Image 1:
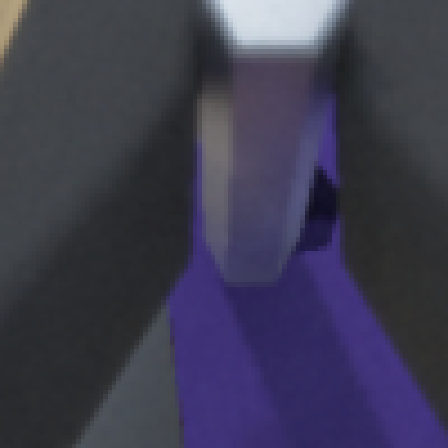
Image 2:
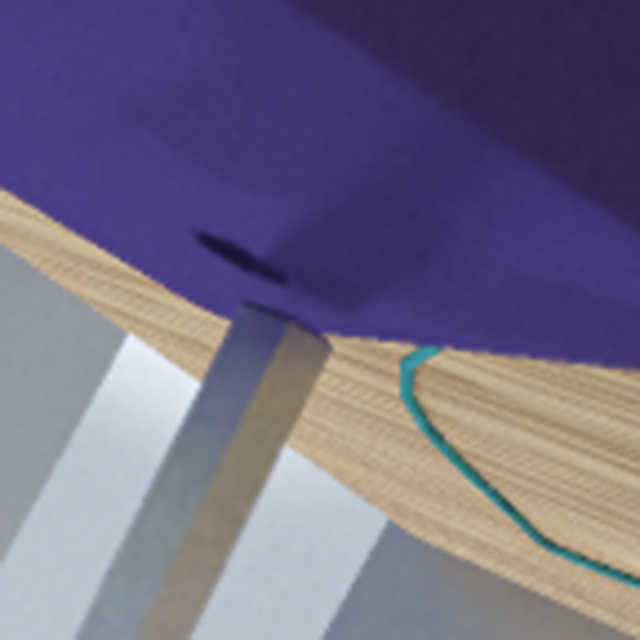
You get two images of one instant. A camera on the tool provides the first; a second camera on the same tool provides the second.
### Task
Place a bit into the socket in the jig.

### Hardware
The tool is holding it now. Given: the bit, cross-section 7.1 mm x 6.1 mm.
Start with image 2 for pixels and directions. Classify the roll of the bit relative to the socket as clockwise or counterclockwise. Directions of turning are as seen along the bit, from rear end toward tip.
clockwise

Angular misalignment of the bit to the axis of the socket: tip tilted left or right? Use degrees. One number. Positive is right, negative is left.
-3

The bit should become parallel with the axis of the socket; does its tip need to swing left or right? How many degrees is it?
right, 3 degrees

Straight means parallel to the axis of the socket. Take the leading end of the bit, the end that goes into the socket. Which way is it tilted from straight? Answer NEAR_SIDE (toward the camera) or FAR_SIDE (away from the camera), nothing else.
FAR_SIDE

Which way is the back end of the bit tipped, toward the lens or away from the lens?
Toward the lens

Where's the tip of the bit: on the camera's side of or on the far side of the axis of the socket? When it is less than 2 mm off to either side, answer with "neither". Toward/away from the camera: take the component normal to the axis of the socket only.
neither

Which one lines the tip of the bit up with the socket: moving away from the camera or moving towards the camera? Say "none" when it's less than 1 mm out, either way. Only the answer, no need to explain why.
none
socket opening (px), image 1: (296, 206)
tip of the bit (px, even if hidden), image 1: (251, 237)
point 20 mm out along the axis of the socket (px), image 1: (306, 122)
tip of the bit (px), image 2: (285, 326)
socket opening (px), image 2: (240, 258)
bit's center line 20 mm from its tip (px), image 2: (141, 618)
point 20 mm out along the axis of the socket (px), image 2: (82, 540)
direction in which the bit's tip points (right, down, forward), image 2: [0.45, -0.89, 0.08]
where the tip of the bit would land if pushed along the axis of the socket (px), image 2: (305, 290)
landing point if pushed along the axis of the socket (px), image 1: (250, 246)
